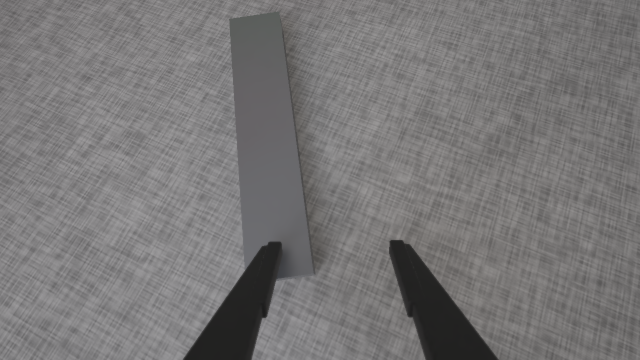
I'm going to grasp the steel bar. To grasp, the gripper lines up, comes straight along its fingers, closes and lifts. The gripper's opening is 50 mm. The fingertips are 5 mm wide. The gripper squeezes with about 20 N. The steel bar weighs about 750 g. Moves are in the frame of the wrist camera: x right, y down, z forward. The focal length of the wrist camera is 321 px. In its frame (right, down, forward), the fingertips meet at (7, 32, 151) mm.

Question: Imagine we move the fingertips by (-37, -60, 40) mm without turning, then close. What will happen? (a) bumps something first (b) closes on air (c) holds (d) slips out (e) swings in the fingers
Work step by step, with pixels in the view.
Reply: Open fingertips: (228, 133) and (312, 131)
Their height above the table: 9 mm
Way in: clear.
The fingers overlap it by 14 mm from their tips.
Width at the pads: 34 mm
Once gripped, the pads press on it about 10° from head-on.
Weight: about 750 g
Center of mass: (268, 134)
The pads can hold that.
Answer: c
